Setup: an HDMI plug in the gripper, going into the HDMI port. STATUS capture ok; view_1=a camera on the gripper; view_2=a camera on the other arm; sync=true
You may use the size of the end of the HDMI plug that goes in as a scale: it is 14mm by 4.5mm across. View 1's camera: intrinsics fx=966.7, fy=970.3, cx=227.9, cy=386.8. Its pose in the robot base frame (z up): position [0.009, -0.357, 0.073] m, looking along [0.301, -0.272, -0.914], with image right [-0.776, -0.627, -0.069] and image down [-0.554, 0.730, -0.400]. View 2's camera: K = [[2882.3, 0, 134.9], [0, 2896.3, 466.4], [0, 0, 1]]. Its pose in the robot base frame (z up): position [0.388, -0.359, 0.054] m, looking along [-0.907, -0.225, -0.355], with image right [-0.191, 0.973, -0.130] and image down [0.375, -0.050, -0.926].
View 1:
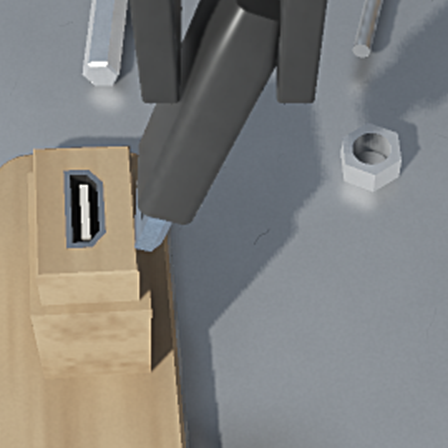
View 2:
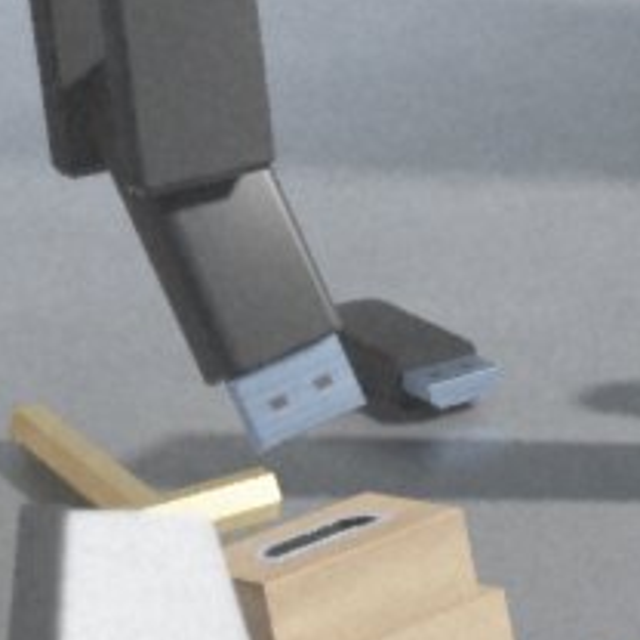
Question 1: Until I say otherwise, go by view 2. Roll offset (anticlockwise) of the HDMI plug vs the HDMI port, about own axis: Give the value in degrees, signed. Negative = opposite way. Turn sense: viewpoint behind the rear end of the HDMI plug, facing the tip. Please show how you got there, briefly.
Across its tip, its midline runs from [258, 453] to [358, 406]
Matched to the HDMI port, that would run from [260, 452] to [355, 408]
So it's rolled about 6° clockwise
Final answer: -6
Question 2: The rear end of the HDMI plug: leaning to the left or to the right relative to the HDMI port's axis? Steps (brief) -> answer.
Tip at [308, 430]
20 mm back along its center line: [236, 270]
If it were straight, that would be at [274, 260]
The difference has a component of 39.3 px to the left
At about 8.83 px/mm, that's 39.3 / 8.83 = 4.5 mm
Its rear end leans asin(4.5 / 20) = 13° that way, so its tip points to the right
Final answer: Left
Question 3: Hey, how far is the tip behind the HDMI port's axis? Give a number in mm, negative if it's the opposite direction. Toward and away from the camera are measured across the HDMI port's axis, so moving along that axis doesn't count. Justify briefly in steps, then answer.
View 2: tip at [308, 430], HDMI port at [317, 536]
View 1: tip at [148, 218], HDMI port at [84, 208]
Let g be the gap along the axis, d the offset away from view 2's camera, and s the offset to the right in view 2
s ≈ 1.4 mm
In view 2 it looks 12.0 mm out along the axis: 0.96 g + 0.27 d = 12.0
In view 1 it looks 10.3 mm across the axis (right is positive): 0.82 d - 0.58 s = 10.3
Solving: g = 8.7 mm, d = 13.6 mm
Final answer: +13.6
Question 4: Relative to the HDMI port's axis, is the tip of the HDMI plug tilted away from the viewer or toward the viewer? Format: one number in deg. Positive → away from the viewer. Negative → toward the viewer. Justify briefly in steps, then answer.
If it were straight, the HDMI plug would be seen about 77° from end-on
It's seen about 89° from end-on
Its rear end leans 89 - 77 = 12° away from the viewer, so its tip points toward the viewer
Final answer: -12
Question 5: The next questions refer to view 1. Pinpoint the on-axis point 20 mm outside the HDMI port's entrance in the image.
[77, 134]
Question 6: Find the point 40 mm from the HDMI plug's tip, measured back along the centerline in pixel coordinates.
[236, 33]
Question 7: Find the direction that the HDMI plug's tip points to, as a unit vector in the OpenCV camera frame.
[-0.36, 0.48, 0.80]
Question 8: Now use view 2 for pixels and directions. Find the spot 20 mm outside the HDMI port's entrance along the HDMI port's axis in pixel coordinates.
[281, 361]
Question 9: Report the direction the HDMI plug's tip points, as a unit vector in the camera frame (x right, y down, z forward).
[0.41, 0.91, 0.00]
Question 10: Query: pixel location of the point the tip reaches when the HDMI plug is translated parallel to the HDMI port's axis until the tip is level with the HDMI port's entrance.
[323, 502]
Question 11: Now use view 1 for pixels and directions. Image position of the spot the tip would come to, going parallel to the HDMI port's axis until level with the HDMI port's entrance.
[148, 246]
